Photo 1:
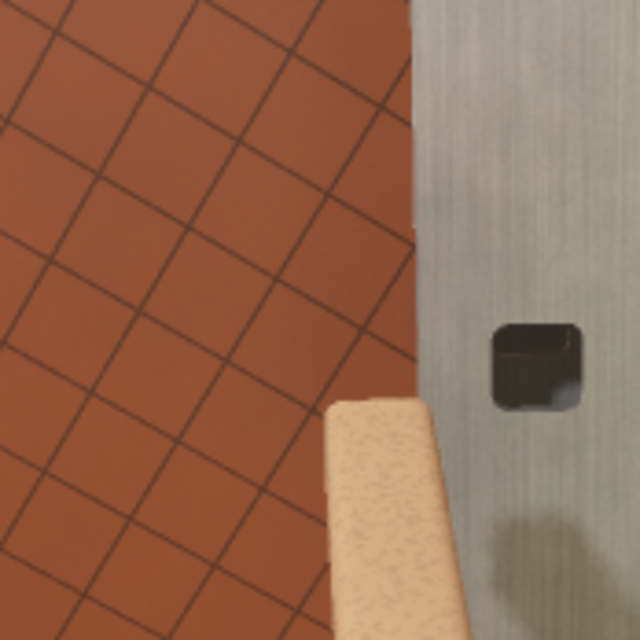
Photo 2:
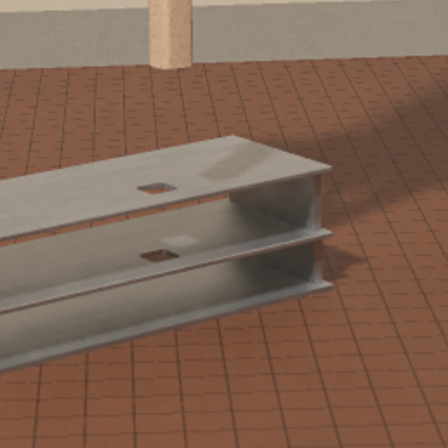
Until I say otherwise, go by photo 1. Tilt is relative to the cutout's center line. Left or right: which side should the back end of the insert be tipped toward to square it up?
Left
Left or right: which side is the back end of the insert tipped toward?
Right
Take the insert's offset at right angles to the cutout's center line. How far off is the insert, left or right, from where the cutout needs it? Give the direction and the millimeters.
17.4 mm left
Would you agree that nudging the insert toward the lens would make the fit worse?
Yes
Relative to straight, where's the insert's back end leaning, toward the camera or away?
It's leaning away from the camera.
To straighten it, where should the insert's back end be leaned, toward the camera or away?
It should be leaned toward the camera.
